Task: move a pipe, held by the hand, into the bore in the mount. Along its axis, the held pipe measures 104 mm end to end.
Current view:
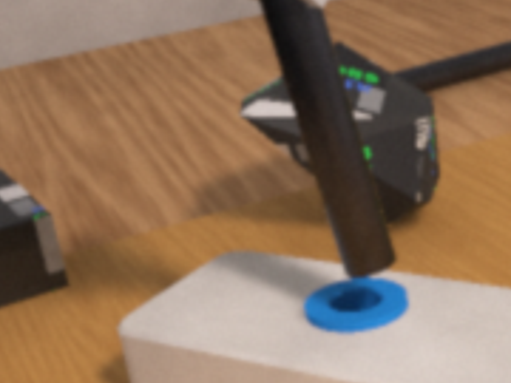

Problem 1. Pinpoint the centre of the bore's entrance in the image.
(355, 299)
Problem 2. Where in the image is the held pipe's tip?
(370, 265)
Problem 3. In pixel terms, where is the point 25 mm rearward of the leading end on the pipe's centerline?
(343, 177)
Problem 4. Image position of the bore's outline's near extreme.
(356, 311)
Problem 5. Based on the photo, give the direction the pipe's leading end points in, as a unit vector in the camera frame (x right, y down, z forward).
[0.29, 0.86, 0.43]
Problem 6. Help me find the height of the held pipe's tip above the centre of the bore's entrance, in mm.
13.1
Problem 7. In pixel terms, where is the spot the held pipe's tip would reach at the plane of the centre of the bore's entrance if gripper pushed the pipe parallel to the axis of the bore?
(376, 310)
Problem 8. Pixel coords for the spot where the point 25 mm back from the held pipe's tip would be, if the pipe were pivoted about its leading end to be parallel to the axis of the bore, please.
(359, 174)
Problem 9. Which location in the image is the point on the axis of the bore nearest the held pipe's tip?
(349, 255)
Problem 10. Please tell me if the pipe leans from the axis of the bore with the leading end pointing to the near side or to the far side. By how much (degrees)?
1 degree to the near side
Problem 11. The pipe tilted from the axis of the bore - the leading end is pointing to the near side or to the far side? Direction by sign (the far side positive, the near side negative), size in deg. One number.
-1
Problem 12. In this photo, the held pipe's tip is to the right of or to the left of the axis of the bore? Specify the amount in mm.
5.1 mm right
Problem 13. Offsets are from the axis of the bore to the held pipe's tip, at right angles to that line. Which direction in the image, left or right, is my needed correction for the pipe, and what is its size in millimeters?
Left, 5.1 mm
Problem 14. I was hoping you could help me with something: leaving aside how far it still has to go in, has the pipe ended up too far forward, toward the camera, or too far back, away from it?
forward
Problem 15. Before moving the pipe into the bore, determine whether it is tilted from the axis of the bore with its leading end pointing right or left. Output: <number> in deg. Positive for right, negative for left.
9
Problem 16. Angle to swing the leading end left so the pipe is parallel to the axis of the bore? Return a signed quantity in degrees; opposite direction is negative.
9
